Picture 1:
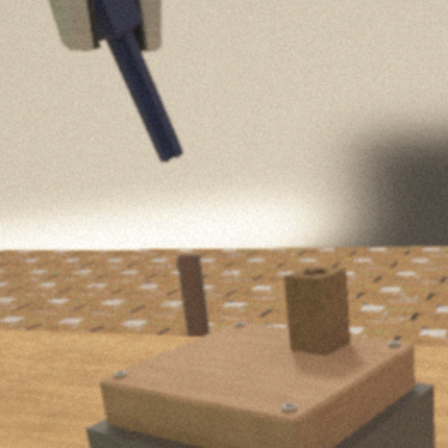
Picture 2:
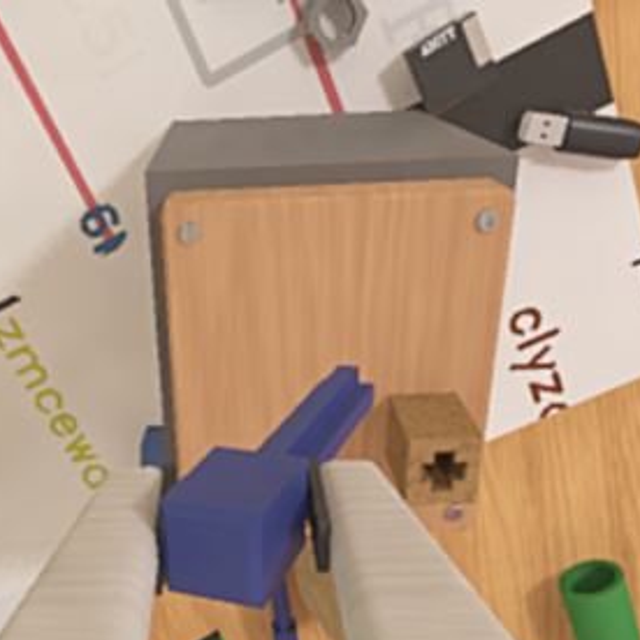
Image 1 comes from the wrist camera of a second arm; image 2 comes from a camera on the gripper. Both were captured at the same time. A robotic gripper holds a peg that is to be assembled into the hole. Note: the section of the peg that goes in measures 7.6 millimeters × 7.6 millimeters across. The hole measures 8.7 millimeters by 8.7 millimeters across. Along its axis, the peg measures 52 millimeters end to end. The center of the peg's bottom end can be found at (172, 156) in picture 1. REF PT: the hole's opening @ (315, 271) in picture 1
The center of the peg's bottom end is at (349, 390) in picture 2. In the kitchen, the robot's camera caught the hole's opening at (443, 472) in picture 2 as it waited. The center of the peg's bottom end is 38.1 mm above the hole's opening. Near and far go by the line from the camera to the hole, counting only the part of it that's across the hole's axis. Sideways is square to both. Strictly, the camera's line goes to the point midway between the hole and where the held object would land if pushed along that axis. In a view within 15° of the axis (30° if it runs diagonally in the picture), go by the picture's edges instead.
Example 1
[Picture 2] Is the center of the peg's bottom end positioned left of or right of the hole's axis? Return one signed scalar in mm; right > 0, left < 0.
-9
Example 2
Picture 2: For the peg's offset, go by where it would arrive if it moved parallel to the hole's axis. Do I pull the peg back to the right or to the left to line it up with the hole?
right
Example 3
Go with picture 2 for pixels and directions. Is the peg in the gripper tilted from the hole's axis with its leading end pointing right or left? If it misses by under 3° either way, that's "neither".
right
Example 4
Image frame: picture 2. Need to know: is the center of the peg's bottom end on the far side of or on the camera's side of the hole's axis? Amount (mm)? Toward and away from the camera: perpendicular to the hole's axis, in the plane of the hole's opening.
39 mm to the camera's side
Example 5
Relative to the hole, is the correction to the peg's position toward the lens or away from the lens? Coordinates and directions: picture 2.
Away from the lens
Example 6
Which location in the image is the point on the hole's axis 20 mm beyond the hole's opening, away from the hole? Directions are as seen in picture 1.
(310, 208)
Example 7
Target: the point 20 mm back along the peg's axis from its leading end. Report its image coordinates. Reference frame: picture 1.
(143, 90)
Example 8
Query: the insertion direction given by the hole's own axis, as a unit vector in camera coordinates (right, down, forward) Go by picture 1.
[0.07, 0.93, 0.36]
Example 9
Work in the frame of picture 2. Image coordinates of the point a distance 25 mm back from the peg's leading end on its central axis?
(294, 456)
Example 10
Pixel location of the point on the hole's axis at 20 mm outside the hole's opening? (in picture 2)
(466, 520)
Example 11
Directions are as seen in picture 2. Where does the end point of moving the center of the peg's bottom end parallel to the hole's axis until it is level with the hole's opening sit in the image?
(323, 316)
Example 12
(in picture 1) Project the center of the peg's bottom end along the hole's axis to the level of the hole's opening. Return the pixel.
(189, 282)
